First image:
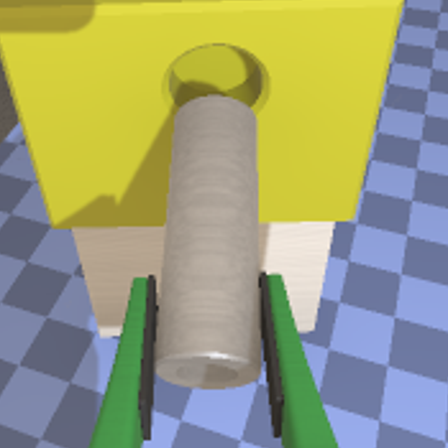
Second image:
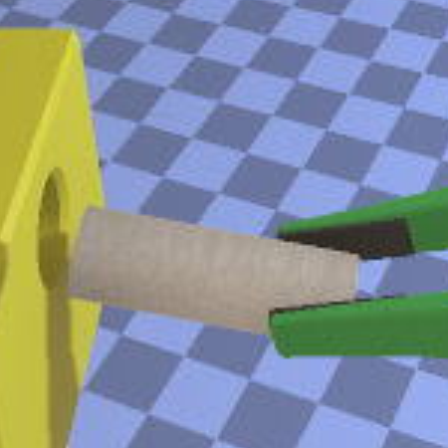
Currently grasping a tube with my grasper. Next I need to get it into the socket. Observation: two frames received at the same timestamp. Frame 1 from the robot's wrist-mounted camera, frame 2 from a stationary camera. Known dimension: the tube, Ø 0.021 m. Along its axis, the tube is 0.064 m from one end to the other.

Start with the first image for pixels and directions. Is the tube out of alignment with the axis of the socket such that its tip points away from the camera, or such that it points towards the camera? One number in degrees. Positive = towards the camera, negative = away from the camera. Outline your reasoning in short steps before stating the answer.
If it were straight, the tube would be seen about 41° from end-on
It's seen about 50° from end-on
Its tail end leans 50 - 41 = 9° away from the camera, so its tip points towards the camera
Answer: 9
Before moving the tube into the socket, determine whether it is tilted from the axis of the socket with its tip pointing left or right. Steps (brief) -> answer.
Tip at (215, 123)
50 mm back along its center line: (209, 307)
If it were straight, that would be at (224, 287)
The difference has a component of 16.4 px left
At about 4.93 px/mm, that's 16.4 / 4.93 = 3.3 mm
Its tail end leans asin(3.3 / 50) = 4° that way, so its tip points right
Answer: Right
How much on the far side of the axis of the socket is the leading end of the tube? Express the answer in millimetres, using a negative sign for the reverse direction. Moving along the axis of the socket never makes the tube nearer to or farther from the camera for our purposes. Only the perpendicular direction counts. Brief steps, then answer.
The first image: tip at (215, 123), socket at (216, 89)
The second image: tip at (79, 250), socket at (53, 227)
Let g be the gap along the axis, d the offset away from the first image's camera, and s the offset to the right in the first image
s ≈ -0.5 mm
In the first image it looks 8.6 mm out along the axis: 0.61 g + 0.79 d = 8.6
In the second image it looks 6.3 mm out along the axis: 0.97 g + 0.18 d + 0.17 s = 6.3
Solving: g = 5.3 mm, d = 6.8 mm
Answer: 6.8
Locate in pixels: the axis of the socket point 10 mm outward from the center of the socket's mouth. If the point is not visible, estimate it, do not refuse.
(217, 114)
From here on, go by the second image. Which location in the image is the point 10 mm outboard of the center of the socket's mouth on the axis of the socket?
(96, 228)
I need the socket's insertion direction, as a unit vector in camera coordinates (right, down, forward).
[-1.00, 0.00, 0.09]
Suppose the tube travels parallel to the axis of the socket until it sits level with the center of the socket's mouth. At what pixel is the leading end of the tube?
(57, 250)
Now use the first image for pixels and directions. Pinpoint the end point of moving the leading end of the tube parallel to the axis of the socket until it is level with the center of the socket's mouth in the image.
(215, 110)
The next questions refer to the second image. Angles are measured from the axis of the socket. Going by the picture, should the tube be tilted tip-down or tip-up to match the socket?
tip-down
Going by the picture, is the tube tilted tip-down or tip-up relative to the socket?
tip-up
